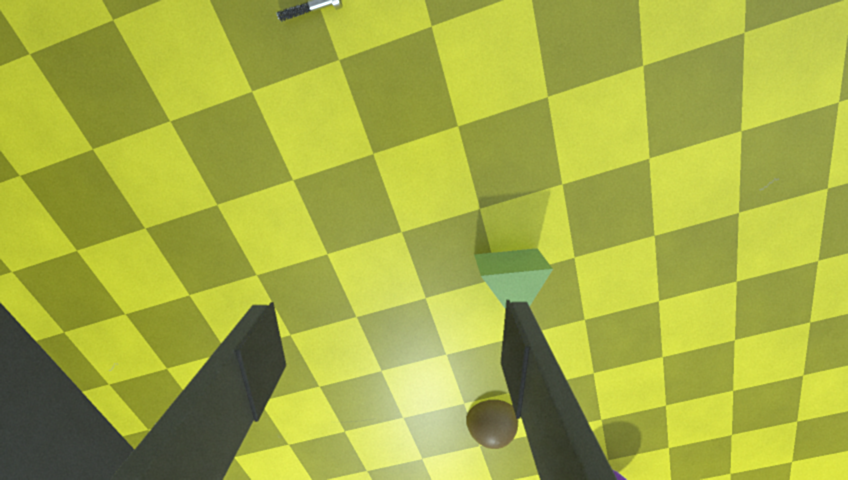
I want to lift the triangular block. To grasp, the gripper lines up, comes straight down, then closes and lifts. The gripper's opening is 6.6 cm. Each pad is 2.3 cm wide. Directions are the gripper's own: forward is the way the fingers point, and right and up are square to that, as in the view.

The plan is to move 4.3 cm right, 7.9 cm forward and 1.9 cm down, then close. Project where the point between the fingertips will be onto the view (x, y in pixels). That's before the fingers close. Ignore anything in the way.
(487, 267)

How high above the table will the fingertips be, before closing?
0.6 cm

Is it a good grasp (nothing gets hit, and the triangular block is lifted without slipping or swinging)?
Yes.
